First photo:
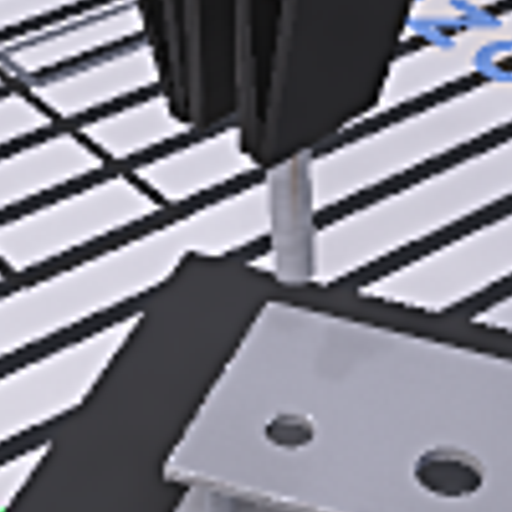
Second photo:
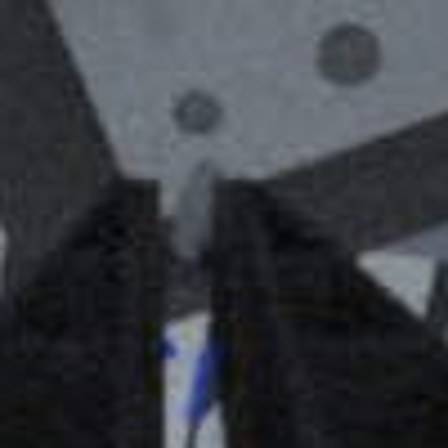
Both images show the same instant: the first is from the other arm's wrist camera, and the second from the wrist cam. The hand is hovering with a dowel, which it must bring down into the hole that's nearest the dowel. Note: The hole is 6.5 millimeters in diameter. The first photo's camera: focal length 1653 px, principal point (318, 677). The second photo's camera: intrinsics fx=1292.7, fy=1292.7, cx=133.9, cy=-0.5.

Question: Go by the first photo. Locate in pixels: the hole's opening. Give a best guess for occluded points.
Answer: (290, 429)

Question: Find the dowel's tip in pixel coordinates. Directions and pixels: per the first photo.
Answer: (295, 276)

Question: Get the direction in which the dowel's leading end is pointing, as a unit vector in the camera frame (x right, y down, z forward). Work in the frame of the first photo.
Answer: [0.05, 0.73, 0.68]

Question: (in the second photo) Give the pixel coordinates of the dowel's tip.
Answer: (206, 177)

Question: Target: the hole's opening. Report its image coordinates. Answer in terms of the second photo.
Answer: (197, 113)

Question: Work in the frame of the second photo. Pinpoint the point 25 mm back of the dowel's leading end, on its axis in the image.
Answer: (185, 262)

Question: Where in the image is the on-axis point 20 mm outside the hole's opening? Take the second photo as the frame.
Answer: (205, 168)

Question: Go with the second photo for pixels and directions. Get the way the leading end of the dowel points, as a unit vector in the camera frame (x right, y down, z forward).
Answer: [0.14, -0.21, 0.97]

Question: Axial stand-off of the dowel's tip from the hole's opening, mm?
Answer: 24.2 mm

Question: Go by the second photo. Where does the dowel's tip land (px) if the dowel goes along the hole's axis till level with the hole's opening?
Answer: (197, 109)

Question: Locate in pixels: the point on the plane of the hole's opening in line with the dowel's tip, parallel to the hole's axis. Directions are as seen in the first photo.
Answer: (292, 426)

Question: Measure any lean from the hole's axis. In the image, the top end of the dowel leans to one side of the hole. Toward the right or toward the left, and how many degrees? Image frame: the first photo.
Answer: Toward the left, 4°

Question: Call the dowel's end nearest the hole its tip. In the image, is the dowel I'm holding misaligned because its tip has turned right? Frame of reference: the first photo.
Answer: Yes

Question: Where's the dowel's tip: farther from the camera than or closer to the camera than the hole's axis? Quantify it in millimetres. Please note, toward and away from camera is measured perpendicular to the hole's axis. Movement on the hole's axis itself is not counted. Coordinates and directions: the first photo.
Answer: farther, 0.5 mm

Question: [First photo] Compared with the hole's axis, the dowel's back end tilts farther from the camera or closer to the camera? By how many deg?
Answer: farther, 7°

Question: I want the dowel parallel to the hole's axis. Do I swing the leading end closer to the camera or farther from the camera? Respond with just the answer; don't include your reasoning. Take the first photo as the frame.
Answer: farther

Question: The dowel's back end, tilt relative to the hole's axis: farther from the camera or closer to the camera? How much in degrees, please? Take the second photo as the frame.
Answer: closer, 3°

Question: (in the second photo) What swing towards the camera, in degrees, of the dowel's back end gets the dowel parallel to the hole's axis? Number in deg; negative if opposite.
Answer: -3
